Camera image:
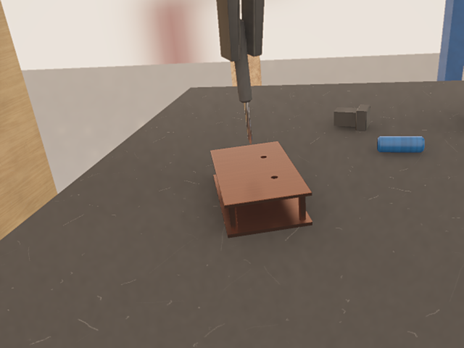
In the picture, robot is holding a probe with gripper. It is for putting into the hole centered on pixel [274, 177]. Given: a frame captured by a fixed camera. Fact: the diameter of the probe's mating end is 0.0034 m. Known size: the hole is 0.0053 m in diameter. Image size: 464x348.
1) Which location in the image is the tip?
(250, 144)

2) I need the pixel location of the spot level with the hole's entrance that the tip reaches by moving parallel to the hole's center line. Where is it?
(252, 163)

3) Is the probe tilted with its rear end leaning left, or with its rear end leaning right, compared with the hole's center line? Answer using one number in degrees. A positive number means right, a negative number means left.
-2

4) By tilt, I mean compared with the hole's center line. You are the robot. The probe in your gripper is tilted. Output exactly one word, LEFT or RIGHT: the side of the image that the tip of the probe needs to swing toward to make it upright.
LEFT

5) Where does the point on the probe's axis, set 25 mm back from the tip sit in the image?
(247, 113)

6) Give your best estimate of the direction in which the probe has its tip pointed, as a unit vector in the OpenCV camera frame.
[0.12, 0.92, 0.37]

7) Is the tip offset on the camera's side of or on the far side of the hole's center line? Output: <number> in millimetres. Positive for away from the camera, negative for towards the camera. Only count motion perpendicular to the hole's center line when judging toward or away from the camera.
28

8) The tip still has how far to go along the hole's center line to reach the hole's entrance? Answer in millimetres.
16 mm

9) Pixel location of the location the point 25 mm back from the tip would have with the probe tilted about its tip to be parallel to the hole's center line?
(248, 113)

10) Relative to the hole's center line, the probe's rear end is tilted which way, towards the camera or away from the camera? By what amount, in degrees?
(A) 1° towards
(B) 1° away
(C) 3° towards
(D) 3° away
D

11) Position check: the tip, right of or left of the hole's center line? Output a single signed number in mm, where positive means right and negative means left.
-16

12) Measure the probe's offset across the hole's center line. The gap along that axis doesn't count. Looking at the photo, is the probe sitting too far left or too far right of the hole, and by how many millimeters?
Too far left, 16 mm

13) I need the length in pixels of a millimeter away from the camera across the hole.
0.6
